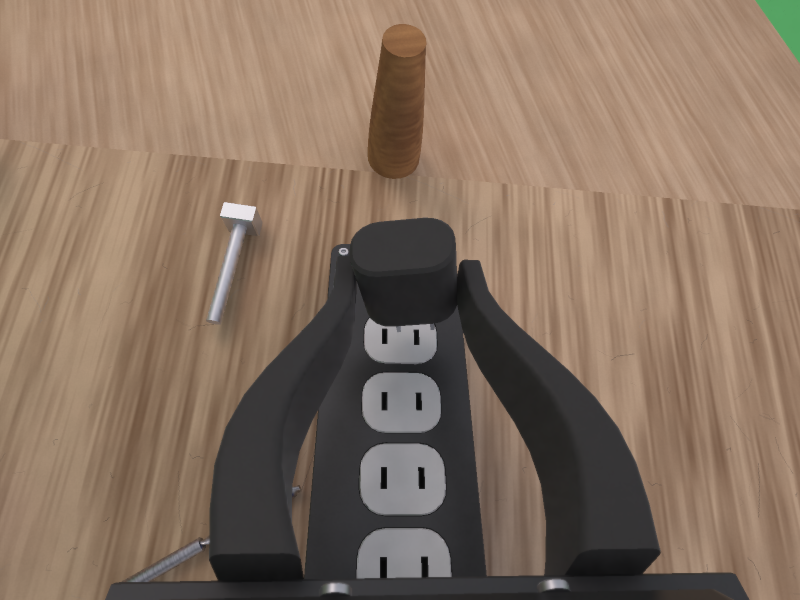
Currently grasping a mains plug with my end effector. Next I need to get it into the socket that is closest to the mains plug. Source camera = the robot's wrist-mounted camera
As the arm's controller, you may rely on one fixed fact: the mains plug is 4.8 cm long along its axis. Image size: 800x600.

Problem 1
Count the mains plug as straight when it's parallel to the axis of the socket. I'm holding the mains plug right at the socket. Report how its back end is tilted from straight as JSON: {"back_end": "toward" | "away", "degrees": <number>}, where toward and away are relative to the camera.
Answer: {"back_end": "toward", "degrees": 1.7}

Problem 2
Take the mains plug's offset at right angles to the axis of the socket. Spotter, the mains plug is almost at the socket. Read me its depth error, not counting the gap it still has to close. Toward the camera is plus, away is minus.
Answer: -1.6 mm

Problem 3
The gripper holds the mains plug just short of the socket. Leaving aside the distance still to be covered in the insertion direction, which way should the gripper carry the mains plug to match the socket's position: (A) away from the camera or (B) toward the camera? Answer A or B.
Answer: B

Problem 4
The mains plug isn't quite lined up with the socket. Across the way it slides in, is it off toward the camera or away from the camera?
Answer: away

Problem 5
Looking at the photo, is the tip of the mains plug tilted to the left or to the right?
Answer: To the right.

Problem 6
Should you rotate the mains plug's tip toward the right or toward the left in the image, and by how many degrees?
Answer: Toward the left, 10.3°

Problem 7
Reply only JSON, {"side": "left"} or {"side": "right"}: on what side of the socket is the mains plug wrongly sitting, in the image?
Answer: {"side": "right"}

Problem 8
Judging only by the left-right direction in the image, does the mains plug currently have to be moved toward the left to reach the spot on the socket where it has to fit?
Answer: Yes

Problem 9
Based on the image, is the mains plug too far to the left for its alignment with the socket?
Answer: No
